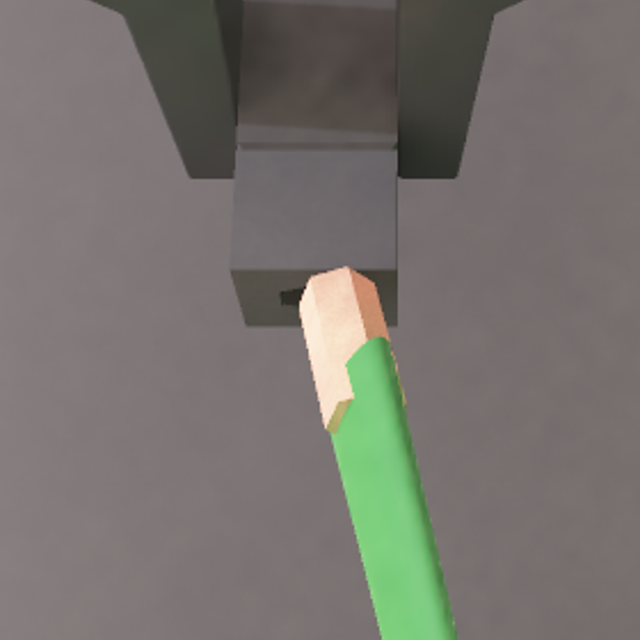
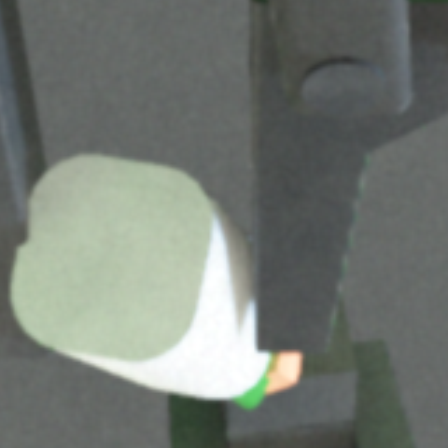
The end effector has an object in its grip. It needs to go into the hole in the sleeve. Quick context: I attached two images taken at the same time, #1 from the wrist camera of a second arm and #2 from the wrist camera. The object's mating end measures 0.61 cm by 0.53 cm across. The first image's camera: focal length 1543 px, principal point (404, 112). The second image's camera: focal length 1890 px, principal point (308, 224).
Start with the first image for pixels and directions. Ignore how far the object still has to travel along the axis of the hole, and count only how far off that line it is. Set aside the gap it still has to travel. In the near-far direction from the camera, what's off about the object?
It's too near the camera.
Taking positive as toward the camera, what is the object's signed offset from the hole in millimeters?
+6 mm
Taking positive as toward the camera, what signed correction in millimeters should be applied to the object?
-6 mm
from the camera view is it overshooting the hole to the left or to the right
to the right
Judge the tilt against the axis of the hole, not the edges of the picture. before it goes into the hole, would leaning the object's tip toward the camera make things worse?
no
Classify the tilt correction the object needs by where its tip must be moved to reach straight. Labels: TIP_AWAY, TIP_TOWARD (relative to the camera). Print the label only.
TIP_TOWARD
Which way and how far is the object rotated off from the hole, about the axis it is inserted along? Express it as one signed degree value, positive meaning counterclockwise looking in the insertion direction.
-22°
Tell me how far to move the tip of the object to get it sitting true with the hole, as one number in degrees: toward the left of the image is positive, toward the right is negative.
-11°
